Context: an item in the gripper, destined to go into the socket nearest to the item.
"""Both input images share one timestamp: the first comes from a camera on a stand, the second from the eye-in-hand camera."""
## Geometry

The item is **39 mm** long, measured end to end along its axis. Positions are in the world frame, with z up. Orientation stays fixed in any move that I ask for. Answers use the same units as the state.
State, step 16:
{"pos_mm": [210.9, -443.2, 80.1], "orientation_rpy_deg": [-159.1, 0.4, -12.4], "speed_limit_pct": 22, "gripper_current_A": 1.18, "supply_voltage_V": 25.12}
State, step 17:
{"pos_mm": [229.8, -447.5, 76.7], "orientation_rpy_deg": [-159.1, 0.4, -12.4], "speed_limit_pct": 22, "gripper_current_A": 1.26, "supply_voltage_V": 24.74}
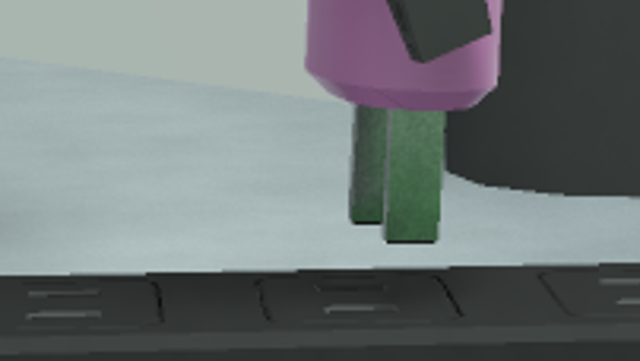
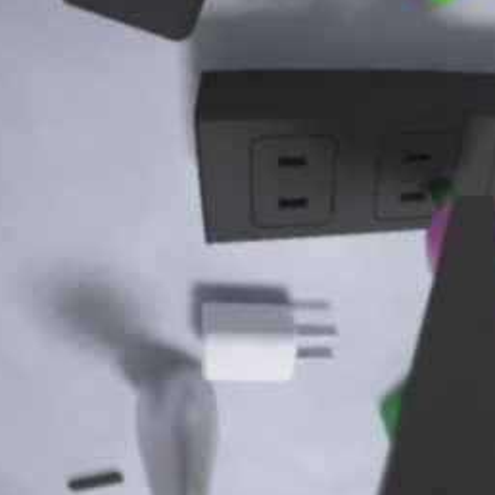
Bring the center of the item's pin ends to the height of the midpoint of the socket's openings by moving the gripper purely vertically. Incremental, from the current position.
[0.0, 0.0, -8.0]

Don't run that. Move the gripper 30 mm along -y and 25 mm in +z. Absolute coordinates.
[229.8, -477.5, 101.7]

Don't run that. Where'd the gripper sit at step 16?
[210.9, -443.2, 80.1]
